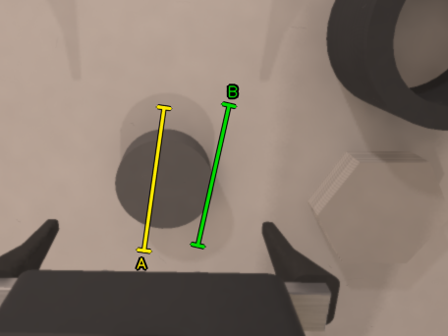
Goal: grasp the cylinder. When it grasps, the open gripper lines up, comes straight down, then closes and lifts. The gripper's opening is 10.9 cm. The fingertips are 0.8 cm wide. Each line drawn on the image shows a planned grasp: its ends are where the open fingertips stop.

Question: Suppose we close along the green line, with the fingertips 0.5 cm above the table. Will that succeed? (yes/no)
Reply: no
